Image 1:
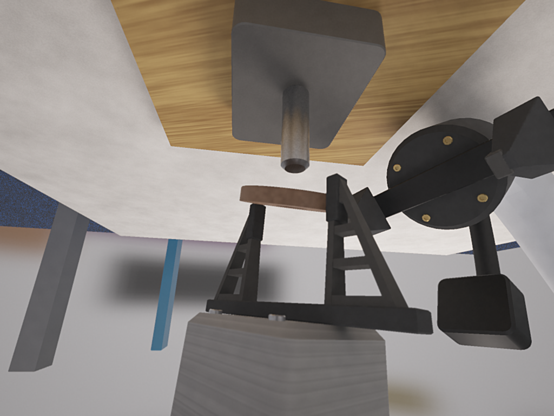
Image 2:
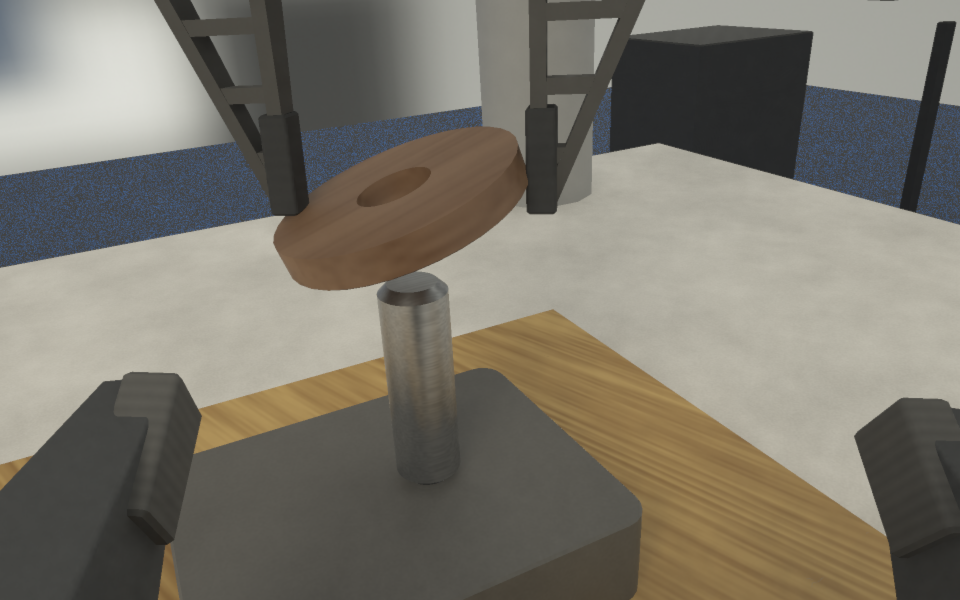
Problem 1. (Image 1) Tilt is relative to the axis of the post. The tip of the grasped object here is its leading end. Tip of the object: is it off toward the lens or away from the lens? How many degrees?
Toward the lens, 17°
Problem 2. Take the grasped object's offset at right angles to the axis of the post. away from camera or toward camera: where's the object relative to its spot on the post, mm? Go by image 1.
toward camera, 0.7 mm
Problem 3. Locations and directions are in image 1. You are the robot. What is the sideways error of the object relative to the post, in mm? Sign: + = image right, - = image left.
-0.6 mm
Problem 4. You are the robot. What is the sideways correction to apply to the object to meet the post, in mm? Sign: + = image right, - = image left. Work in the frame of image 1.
+0.6 mm
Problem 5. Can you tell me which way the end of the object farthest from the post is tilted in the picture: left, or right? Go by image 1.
Left
